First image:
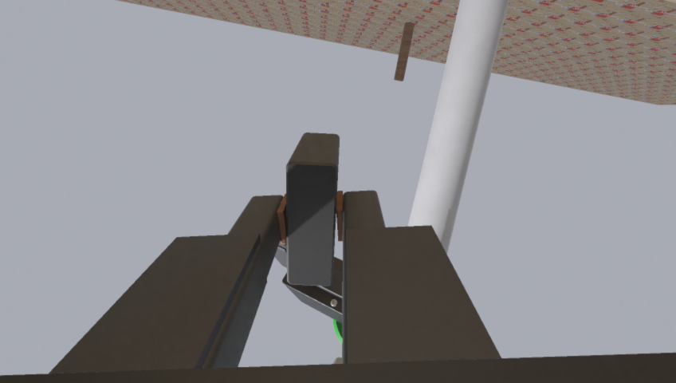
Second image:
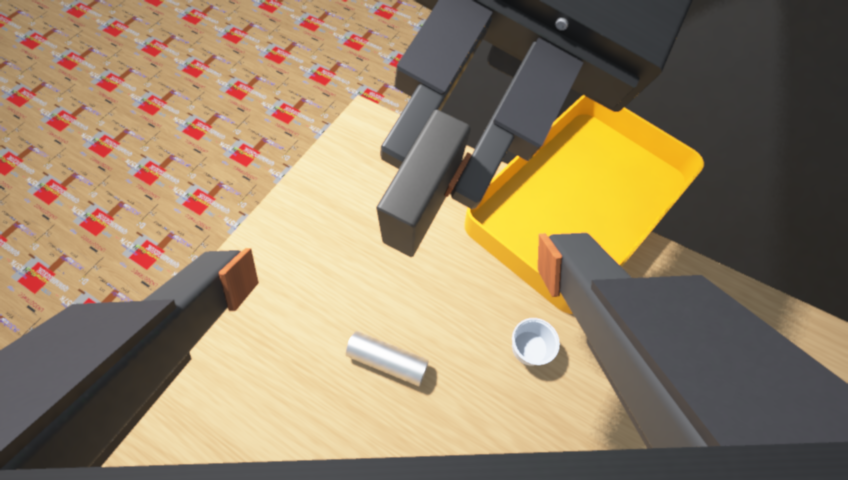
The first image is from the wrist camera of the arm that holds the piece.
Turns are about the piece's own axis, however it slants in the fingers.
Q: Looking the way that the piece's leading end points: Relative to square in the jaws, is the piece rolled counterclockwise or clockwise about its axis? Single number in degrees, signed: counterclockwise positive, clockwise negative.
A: -6.0
